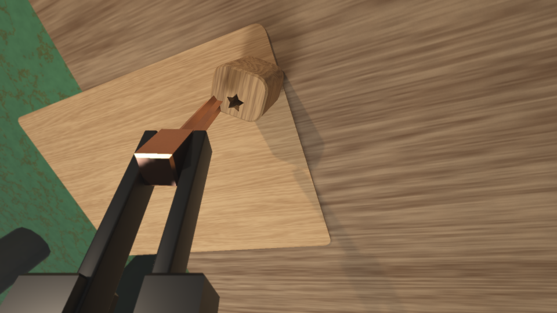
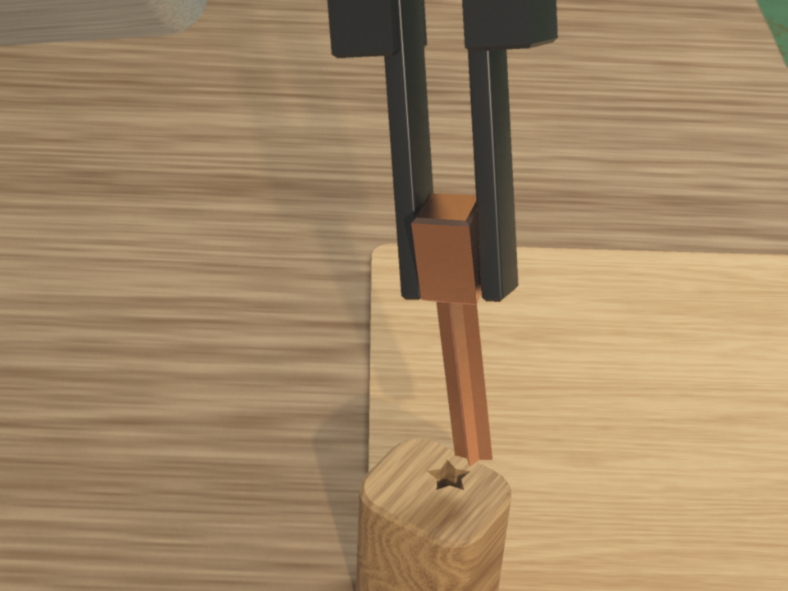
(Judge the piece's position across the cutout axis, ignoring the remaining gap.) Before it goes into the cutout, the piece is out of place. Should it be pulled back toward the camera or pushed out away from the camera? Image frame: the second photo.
Pushed out

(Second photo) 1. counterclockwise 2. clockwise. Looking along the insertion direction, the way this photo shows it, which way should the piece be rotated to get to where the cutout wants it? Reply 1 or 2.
2

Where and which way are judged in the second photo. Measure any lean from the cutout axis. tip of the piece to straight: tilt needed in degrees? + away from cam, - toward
+4.5°

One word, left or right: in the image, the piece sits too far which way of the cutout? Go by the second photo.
right

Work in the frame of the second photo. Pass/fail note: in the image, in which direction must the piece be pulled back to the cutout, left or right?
Left

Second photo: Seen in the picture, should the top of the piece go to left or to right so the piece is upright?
right

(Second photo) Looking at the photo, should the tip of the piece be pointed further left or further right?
It should be pointed further left.

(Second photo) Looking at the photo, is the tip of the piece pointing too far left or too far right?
It's pointing too far right.
